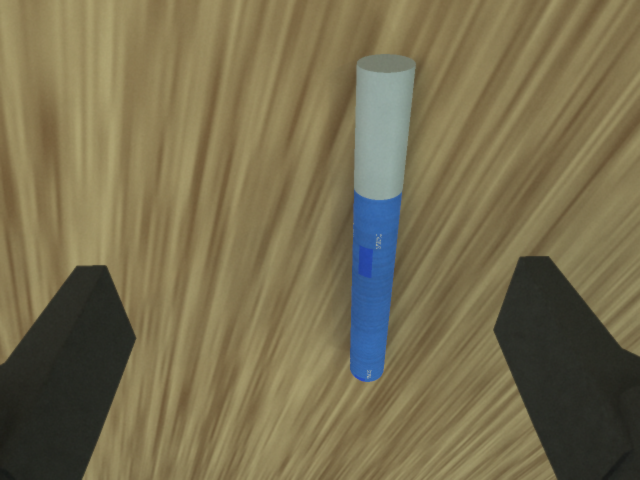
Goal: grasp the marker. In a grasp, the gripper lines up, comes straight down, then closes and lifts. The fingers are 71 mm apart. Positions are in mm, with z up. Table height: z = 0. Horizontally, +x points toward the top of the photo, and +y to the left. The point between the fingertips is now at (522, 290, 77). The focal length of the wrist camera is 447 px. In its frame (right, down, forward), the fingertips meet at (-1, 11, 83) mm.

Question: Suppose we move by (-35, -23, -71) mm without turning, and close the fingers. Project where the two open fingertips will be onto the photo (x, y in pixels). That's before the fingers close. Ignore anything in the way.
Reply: (277, 223) and (474, 219)

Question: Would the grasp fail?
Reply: No.
